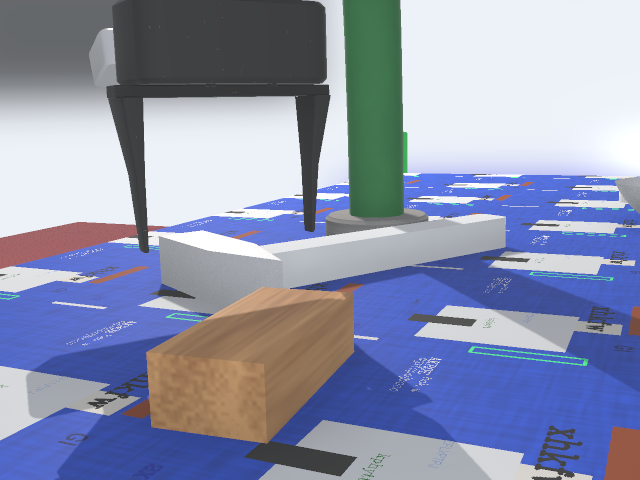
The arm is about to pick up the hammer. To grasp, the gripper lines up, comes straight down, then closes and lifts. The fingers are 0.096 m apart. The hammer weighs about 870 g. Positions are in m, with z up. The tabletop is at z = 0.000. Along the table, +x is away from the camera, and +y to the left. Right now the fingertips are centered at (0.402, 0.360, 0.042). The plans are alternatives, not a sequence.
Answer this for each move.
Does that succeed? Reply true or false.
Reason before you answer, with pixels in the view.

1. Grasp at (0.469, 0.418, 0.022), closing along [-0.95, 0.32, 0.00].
Open fingertips: (110, 271) and (191, 242)
Their height above the table: 0.022 m
Way in: clear.
The fingers overlap it by 0.010 m from their tips.
They meet a corner or a slope.
That's too steep for friction to hold.
Answer: false

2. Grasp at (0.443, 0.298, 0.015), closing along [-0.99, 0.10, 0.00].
Open fingertips: (339, 290) and (350, 255)
Their height above the table: 0.015 m
Way in: a finger hits the hammer at (349, 241).
Answer: false
